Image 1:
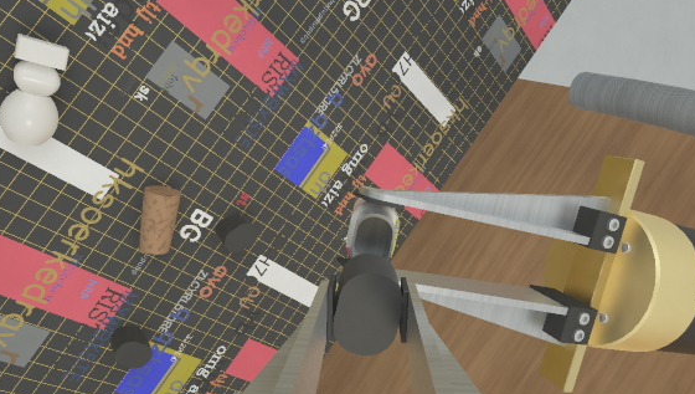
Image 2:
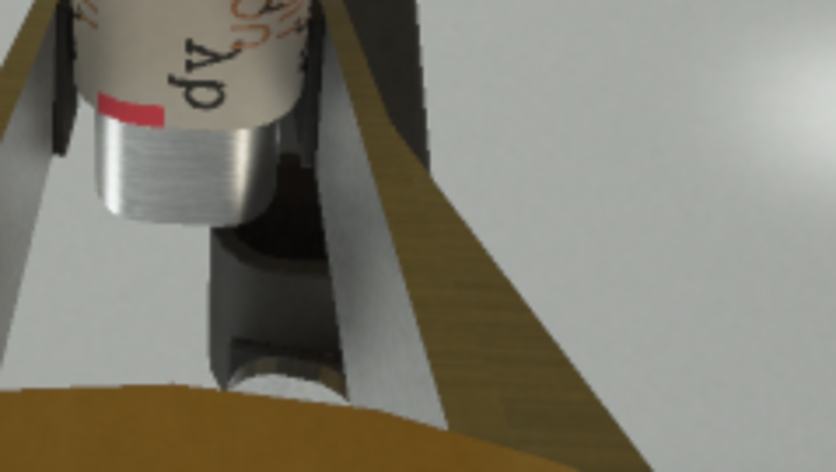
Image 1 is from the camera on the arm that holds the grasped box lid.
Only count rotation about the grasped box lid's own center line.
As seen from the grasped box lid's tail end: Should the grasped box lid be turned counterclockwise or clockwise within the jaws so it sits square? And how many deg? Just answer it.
11° counterclockwise
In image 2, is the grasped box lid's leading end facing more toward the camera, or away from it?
Toward
